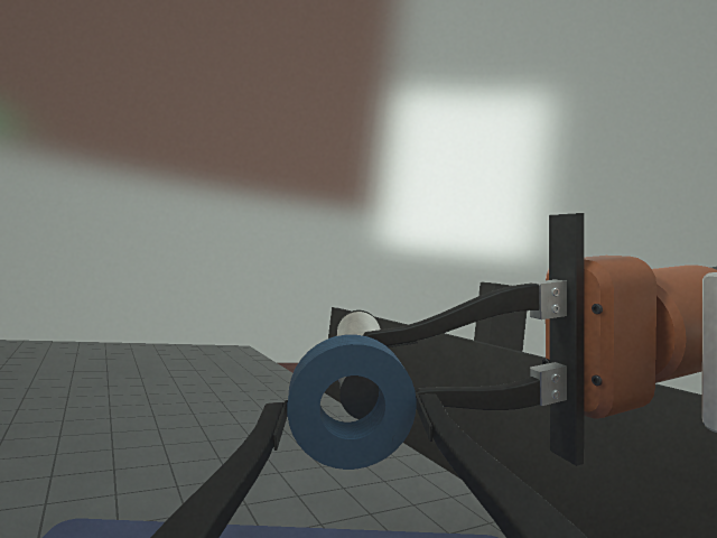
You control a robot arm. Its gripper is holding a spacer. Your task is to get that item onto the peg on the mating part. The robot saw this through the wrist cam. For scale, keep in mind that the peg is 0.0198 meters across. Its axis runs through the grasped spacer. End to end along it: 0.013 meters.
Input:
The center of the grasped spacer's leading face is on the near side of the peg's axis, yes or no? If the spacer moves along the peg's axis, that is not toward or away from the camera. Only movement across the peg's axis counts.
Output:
yes

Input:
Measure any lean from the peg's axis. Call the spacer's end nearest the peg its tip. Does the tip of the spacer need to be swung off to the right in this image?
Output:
Yes.

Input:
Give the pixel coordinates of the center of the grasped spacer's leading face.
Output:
[348, 392]

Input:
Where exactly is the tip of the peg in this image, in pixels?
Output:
[367, 394]

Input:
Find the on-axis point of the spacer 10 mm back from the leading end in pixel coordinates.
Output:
[352, 404]

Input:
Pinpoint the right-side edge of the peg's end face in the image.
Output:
[395, 391]

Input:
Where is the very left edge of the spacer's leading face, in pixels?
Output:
[289, 400]

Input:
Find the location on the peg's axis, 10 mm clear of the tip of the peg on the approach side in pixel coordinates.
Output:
[369, 405]

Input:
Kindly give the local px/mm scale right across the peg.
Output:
2.8

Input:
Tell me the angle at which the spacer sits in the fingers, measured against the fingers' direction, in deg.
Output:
5 deg

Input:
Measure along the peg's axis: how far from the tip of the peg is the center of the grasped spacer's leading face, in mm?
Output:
4 mm

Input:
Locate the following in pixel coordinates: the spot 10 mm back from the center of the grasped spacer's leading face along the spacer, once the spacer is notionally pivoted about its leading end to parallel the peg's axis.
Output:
[349, 404]

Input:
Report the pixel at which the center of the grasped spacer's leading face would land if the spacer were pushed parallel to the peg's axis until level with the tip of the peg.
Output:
[348, 387]

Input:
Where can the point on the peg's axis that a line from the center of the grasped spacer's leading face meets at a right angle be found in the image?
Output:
[368, 398]
